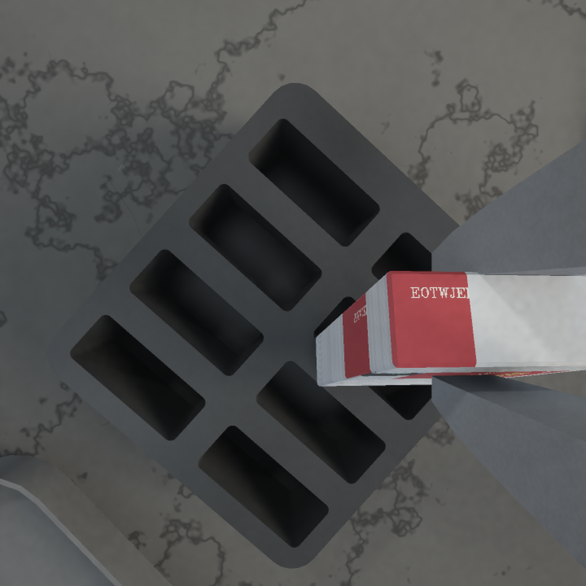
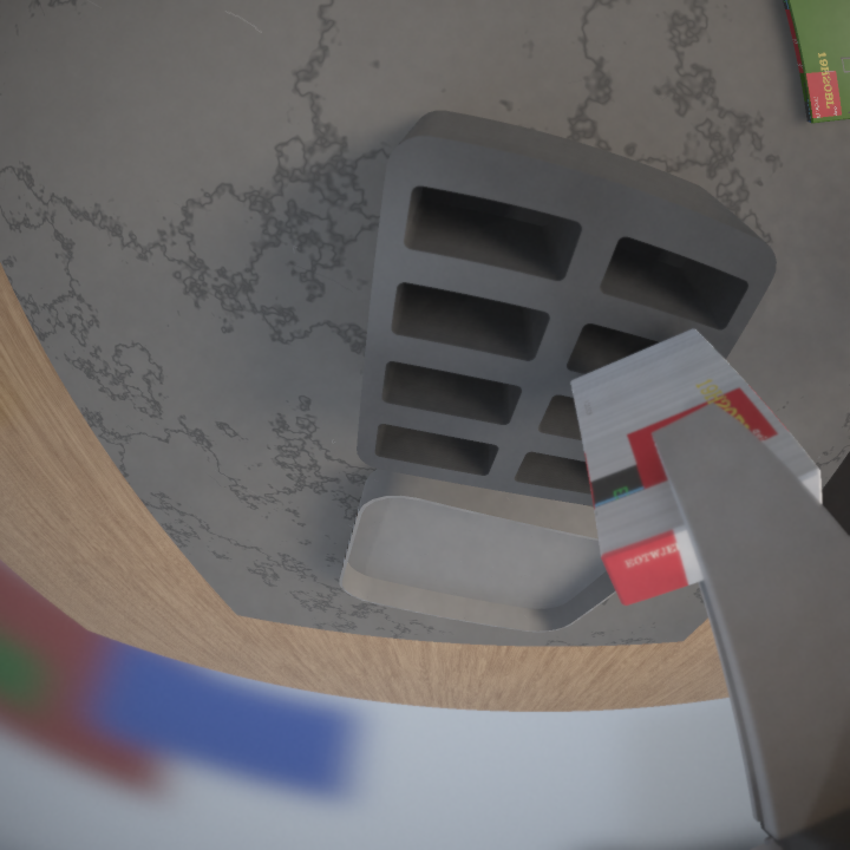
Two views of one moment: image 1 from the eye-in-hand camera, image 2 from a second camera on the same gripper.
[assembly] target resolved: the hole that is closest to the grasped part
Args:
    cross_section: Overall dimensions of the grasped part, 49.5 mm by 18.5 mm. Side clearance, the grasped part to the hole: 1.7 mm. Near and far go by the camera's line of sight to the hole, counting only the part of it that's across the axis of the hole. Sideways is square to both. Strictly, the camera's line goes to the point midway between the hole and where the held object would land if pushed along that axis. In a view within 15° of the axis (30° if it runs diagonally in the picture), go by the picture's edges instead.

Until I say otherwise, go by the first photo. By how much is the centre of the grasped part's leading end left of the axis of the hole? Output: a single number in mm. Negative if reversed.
+0.9
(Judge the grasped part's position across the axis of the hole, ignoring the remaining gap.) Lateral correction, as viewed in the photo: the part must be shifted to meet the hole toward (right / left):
Right
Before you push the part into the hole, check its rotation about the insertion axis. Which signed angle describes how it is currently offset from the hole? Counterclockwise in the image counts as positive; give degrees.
+42°
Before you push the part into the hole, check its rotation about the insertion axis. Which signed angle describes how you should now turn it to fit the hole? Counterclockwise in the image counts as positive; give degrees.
-42°
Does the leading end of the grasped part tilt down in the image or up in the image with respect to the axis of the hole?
down
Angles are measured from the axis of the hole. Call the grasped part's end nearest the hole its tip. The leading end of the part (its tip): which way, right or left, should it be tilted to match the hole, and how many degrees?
Right, 4°
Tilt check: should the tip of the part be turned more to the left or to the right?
right
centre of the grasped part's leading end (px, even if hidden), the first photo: (381, 360)
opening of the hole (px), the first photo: (378, 358)
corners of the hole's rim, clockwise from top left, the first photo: (347, 293), (445, 382), (409, 423), (310, 334)
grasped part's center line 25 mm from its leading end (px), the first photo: (403, 353)
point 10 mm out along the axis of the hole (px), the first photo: (384, 363)
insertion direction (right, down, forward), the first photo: [-0.04, -0.03, 1.00]
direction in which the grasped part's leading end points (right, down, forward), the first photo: [-0.11, 0.24, 0.96]
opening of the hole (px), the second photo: (638, 362)
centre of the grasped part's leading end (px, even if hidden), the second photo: (641, 375)
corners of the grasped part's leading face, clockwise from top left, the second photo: (572, 381), (693, 329), (705, 370), (589, 419)
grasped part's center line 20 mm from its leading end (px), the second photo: (654, 400)
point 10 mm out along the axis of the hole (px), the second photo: (645, 379)
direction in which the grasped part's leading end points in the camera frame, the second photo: [0.18, -0.49, 0.85]
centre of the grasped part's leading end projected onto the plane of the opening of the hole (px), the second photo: (636, 361)
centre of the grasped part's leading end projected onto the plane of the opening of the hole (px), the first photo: (376, 356)
